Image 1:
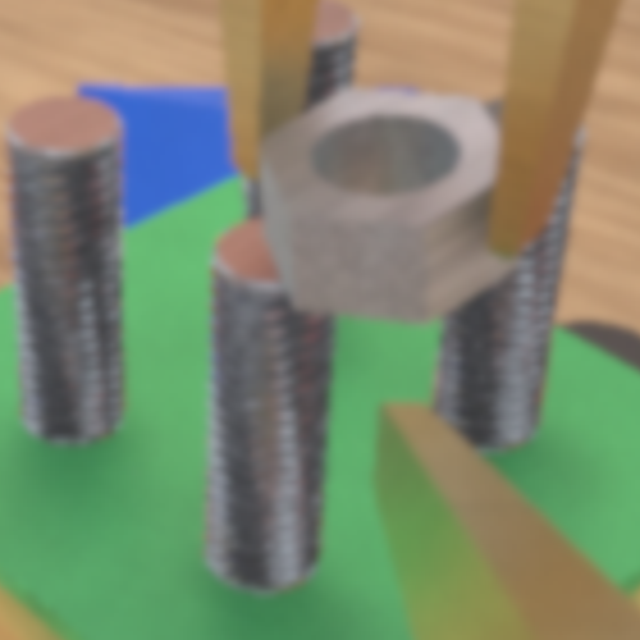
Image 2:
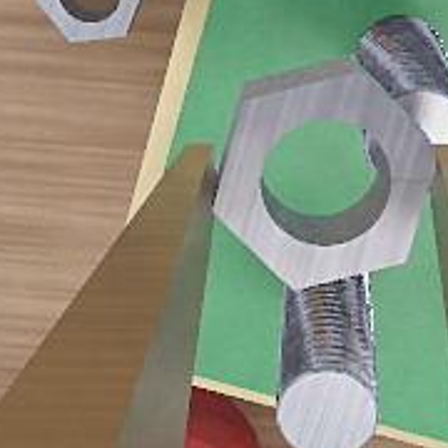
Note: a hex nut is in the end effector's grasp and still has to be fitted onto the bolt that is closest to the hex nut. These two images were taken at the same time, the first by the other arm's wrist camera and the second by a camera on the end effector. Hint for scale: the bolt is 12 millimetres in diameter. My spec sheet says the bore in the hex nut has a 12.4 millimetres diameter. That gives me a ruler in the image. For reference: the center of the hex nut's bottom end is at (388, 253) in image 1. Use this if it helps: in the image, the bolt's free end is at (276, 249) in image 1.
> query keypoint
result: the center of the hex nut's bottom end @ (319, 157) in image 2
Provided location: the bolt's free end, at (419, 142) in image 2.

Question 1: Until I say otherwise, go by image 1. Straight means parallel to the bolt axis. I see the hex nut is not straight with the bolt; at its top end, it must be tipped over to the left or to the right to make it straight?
It must be tipped to the right.
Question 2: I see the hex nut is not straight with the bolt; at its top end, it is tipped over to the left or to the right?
It is tipped to the left.
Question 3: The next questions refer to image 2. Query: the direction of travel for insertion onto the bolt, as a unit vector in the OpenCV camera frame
[0.00, -0.31, 0.95]
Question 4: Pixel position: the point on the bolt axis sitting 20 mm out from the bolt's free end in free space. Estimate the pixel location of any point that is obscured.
(436, 210)
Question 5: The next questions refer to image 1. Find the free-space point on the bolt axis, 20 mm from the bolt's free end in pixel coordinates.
(286, 49)
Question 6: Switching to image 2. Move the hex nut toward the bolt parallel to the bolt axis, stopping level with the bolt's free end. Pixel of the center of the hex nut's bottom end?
(319, 148)
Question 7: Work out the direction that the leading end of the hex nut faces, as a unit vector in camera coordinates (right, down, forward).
[-0.07, -0.23, 0.97]
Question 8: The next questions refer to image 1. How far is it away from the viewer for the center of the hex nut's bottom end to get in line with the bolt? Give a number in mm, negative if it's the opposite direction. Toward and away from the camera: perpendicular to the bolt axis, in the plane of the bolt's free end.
4.0
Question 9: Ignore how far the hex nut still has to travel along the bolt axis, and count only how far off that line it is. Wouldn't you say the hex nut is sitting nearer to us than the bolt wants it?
Yes
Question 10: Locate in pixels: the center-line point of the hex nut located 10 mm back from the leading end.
(385, 155)
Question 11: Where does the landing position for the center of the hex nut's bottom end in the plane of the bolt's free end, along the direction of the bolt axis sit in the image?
(385, 281)
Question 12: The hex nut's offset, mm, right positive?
9.7 mm
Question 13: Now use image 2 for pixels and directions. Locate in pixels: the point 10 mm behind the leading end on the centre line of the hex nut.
(326, 182)
